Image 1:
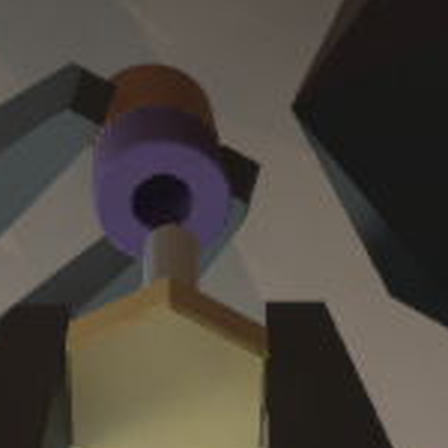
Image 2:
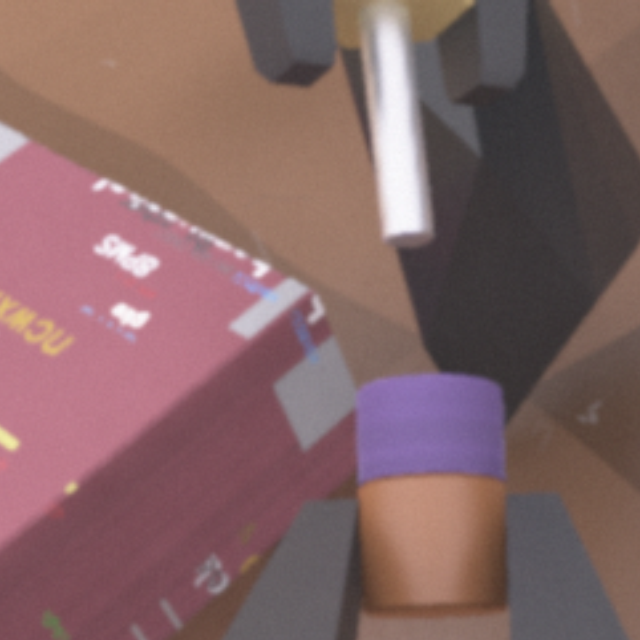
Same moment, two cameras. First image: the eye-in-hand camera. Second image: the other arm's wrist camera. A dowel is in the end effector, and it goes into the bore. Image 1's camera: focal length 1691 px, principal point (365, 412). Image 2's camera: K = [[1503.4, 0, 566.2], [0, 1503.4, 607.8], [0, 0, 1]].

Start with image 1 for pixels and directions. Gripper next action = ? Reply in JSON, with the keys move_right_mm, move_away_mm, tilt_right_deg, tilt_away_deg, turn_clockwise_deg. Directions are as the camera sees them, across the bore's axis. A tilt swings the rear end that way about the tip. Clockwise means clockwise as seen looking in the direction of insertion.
{"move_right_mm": -0.2, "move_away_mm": 3.1, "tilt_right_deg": 5, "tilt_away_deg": 1, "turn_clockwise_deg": 0}
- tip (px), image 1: (172, 246)
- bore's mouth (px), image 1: (163, 203)
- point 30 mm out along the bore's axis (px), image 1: (183, 333)
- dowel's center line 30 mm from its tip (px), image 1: (167, 397)
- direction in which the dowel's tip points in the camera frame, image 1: [-0.08, -0.53, 0.84]
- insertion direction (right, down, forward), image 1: [-0.16, -0.54, 0.83]
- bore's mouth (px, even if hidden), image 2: (429, 390)
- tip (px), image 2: (408, 241)
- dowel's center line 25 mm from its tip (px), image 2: (383, 16)
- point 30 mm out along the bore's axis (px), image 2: (419, 117)
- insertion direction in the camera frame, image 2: [0.04, 1.00, -0.07]
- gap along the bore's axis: 17.2 mm
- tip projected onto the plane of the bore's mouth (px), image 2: (413, 395)
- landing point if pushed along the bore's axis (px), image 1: (161, 177)
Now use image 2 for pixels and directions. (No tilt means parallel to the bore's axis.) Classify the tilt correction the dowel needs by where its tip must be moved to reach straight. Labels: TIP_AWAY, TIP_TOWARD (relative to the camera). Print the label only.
TIP_TOWARD
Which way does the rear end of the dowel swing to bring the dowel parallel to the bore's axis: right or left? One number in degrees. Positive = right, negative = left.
4
